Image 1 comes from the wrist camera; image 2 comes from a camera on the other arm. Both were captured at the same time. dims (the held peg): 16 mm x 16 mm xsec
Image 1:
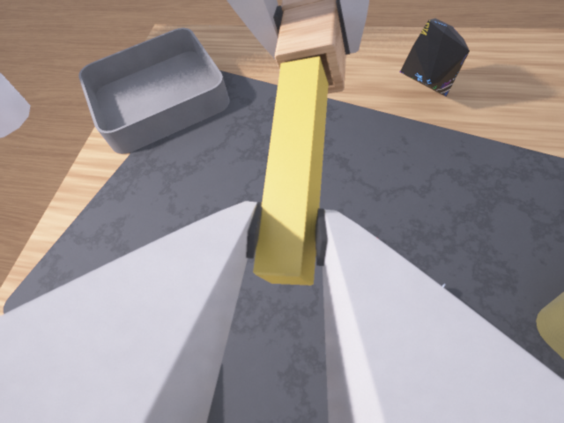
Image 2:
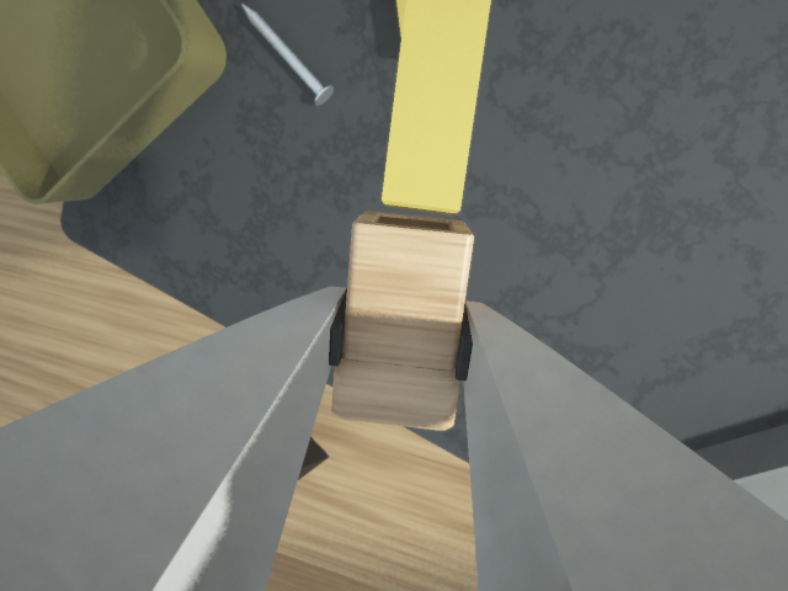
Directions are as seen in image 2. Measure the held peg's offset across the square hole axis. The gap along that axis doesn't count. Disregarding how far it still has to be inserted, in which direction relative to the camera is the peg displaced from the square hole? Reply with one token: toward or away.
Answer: toward
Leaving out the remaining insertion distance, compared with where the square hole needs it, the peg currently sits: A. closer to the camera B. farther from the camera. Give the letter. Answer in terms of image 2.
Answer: A
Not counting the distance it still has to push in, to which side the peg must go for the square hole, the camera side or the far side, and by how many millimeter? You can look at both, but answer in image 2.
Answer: To the far side, 3.6 mm.
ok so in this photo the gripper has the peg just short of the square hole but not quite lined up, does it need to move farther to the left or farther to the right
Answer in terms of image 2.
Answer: farther to the left
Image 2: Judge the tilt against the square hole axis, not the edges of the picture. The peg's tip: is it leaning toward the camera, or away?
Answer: toward
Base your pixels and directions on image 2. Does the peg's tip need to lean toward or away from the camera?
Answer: It needs to lean away from the camera.
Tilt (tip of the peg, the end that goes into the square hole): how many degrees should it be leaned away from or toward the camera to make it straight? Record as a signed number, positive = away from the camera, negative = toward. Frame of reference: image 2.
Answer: 7°
